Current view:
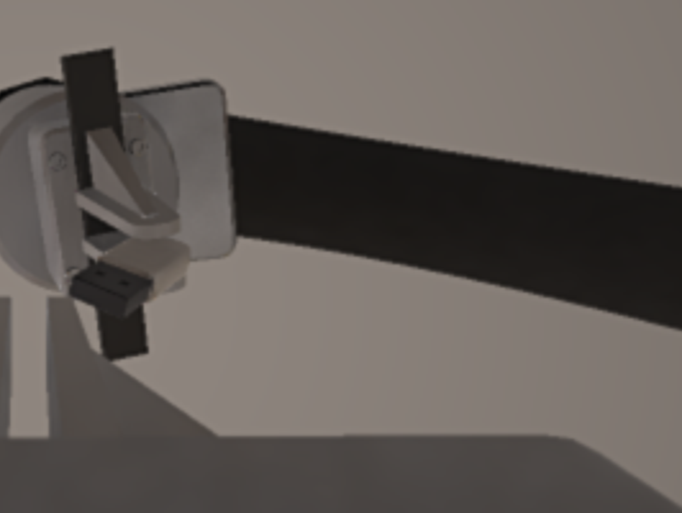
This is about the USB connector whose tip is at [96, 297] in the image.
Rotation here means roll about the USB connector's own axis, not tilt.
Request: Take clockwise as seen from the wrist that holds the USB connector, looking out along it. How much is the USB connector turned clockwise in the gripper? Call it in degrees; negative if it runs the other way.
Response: -20.5
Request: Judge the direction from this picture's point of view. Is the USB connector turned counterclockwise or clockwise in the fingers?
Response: clockwise
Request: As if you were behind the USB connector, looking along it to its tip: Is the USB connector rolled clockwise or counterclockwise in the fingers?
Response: counterclockwise
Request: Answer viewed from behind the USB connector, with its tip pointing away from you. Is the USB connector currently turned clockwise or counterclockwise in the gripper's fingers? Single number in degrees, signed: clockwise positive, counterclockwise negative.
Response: -20.5
